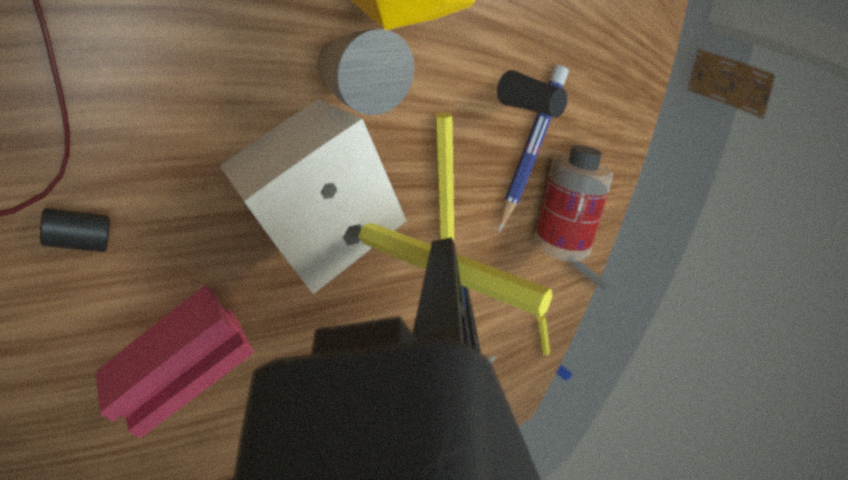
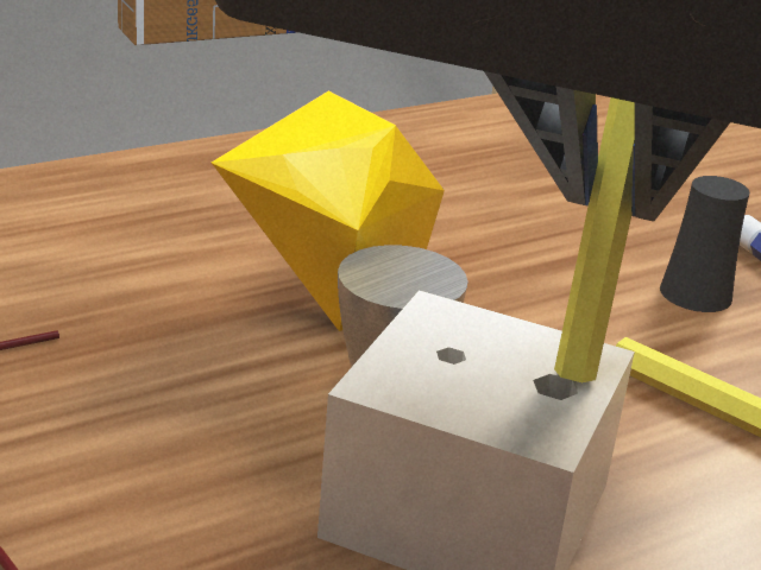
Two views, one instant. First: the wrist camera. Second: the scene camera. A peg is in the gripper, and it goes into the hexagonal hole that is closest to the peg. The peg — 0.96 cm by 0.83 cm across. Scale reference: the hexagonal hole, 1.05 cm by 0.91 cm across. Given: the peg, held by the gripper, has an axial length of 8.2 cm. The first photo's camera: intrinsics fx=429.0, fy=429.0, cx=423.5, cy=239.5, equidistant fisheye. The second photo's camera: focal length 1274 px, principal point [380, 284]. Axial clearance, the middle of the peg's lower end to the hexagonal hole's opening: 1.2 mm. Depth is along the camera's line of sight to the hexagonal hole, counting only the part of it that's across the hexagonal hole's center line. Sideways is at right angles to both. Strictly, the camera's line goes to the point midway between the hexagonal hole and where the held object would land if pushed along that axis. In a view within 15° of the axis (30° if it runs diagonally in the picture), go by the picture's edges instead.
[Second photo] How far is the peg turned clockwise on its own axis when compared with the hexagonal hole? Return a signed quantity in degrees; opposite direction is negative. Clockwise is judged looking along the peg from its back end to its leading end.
-2.2
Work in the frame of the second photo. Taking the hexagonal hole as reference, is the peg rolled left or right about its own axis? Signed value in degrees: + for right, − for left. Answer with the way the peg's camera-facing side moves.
2.2
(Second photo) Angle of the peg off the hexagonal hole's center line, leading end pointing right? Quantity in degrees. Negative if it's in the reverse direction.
-1.4
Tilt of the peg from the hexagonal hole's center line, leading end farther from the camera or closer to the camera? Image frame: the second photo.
Closer
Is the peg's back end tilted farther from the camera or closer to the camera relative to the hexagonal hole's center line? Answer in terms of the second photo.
Farther
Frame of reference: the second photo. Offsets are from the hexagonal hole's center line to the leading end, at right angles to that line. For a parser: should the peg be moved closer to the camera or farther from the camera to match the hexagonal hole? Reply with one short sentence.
It should be moved closer to the camera.
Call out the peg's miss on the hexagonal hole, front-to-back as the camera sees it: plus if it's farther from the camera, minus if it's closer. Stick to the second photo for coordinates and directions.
+4.6 mm
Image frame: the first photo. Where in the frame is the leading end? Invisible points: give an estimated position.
[367, 233]
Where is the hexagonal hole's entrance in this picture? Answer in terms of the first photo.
[353, 234]
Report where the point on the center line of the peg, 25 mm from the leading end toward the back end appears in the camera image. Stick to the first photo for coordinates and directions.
[411, 250]
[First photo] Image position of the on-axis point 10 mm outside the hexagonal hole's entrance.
[365, 245]
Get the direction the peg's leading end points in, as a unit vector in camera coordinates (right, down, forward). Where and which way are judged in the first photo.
[-0.76, -0.28, 0.59]
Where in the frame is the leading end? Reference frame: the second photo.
[574, 374]
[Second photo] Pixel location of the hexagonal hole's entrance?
[555, 386]
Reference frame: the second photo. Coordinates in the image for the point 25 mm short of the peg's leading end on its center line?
[597, 268]
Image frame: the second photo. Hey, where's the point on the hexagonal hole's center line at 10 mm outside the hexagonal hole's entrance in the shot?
[562, 348]
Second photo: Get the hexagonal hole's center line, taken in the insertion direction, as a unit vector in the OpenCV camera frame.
[-0.08, 0.87, 0.49]
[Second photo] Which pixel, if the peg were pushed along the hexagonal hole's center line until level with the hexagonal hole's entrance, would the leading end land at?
[574, 379]
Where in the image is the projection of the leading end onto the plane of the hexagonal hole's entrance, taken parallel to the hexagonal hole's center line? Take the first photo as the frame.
[365, 232]
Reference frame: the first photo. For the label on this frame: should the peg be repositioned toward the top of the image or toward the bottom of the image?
Bottom
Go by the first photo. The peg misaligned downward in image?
No
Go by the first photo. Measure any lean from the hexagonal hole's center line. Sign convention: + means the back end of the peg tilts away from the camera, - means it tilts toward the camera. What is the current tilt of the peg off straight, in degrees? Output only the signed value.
+2.5
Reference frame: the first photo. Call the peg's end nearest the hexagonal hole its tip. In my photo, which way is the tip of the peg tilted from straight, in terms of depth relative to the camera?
Toward the camera
